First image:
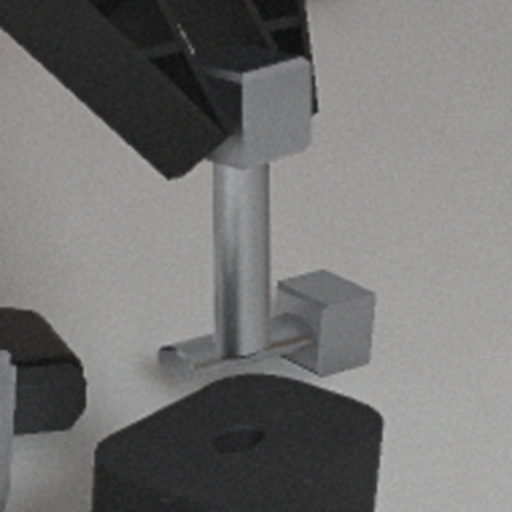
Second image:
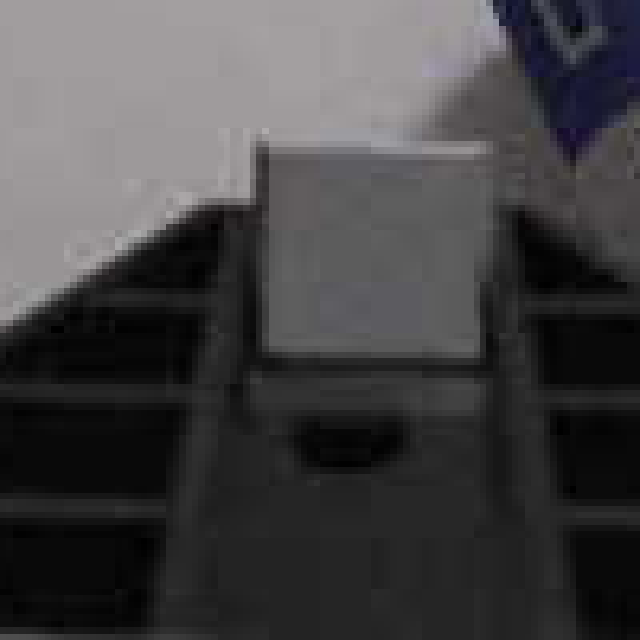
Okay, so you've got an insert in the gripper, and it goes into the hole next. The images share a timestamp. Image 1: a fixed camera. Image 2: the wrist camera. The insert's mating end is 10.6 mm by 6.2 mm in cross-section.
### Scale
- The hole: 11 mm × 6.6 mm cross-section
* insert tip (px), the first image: [243, 351]
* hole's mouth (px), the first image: [237, 439]
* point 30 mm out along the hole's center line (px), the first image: [252, 256]
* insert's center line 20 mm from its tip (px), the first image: [241, 225]
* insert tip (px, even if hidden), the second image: [351, 395]
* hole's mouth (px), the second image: [349, 438]
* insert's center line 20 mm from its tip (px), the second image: [358, 344]
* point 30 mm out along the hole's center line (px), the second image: [351, 336]
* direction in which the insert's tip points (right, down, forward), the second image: [-0.01, 0.33, 0.94]
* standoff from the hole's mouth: 14.6 mm
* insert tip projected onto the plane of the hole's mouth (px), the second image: [349, 440]
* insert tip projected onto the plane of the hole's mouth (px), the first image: [236, 438]

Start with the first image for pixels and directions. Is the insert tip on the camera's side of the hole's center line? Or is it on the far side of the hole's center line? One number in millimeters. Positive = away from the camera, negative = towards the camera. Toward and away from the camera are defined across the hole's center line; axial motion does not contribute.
0.1

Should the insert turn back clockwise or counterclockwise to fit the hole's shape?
counterclockwise

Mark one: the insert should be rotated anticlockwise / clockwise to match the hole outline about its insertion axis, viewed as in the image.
anticlockwise

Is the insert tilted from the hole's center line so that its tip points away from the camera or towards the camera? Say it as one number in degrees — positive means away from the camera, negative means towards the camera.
-3

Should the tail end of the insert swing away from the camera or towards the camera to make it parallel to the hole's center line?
towards
